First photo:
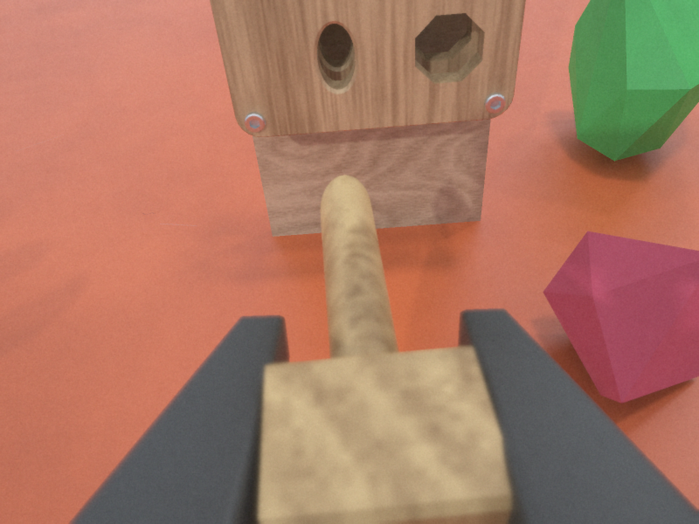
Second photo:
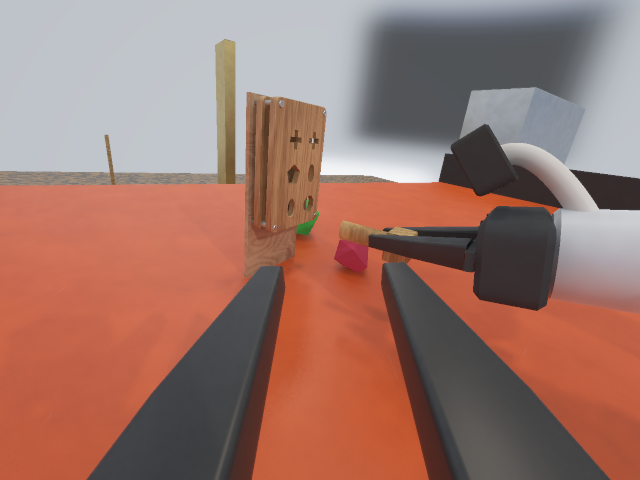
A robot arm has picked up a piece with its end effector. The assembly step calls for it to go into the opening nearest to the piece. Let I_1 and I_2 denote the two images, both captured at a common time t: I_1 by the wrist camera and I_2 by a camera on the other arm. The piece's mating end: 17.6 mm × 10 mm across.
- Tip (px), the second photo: (341, 229)
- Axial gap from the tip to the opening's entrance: 60 mm
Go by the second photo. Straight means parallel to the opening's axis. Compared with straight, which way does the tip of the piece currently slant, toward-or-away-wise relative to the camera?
Toward the camera
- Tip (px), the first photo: (346, 214)
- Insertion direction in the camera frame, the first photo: [-0.03, -0.65, 0.76]
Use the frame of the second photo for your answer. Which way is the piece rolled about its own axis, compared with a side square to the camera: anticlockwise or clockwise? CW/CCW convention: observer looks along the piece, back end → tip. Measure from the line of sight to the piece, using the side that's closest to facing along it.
Anticlockwise
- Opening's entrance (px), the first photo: (336, 59)
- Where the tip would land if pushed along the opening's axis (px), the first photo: (340, 85)
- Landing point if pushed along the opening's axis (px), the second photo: (291, 214)
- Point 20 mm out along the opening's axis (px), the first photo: (337, 90)
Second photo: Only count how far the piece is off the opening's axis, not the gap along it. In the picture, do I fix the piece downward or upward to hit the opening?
Fix it upward in the picture.
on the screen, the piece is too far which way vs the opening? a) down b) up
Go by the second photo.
a
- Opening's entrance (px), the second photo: (291, 207)
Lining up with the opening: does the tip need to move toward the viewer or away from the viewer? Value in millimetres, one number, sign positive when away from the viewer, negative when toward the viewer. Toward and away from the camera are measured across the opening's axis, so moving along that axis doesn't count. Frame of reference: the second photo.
-3
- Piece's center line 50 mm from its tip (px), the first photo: (375, 443)
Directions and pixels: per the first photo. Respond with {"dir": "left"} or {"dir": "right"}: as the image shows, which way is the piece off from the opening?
{"dir": "right"}
